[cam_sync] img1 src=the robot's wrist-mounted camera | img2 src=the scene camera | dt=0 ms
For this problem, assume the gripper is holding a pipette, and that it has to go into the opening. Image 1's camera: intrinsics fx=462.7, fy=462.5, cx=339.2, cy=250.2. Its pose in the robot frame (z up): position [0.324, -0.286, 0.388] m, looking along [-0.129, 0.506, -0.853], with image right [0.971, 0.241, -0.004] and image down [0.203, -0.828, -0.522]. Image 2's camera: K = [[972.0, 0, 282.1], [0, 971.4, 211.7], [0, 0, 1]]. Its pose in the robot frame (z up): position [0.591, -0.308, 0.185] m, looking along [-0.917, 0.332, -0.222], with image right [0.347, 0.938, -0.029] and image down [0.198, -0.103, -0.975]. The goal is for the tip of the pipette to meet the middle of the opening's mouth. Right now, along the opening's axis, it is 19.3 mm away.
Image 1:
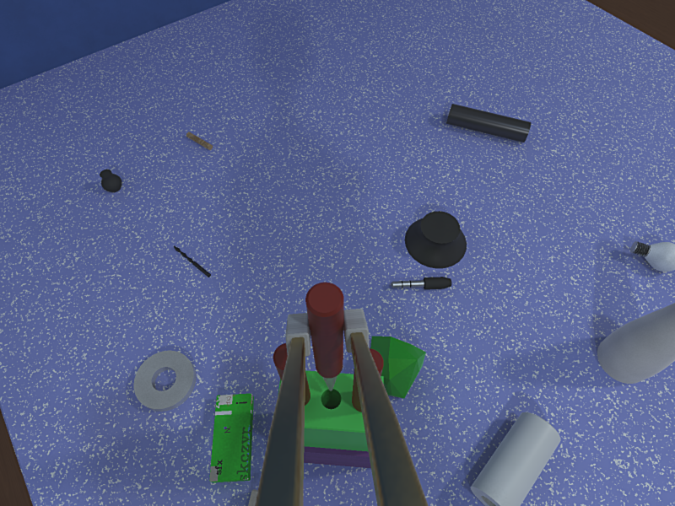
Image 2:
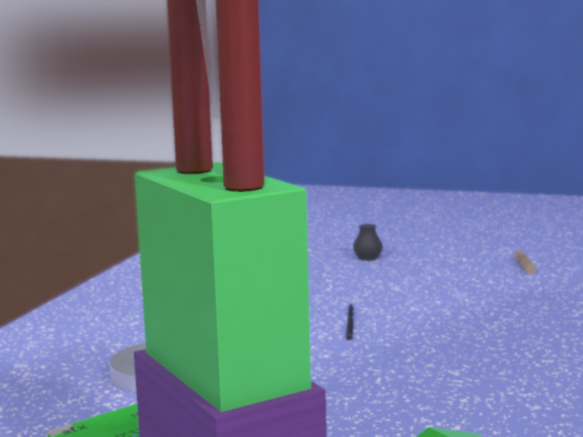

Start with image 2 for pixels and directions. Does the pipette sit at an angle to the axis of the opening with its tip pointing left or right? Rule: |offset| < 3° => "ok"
ok

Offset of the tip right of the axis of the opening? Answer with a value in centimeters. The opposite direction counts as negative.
0.04

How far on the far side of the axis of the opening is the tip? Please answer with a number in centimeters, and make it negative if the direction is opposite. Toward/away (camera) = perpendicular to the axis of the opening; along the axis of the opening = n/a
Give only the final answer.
0.00
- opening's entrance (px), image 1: [331, 398]
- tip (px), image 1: [330, 388]
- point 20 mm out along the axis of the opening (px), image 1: [330, 389]
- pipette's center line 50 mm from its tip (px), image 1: [328, 357]
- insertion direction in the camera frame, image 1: [0.00, 0.52, 0.85]
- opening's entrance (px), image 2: [218, 179]
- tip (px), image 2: [216, 117]
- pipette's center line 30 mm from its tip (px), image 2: [212, 18]
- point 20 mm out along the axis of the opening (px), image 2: [215, 115]
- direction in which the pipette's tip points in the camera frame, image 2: [0.03, 0.97, 0.22]
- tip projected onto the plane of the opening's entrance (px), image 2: [219, 179]
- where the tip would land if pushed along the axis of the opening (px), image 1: [331, 398]
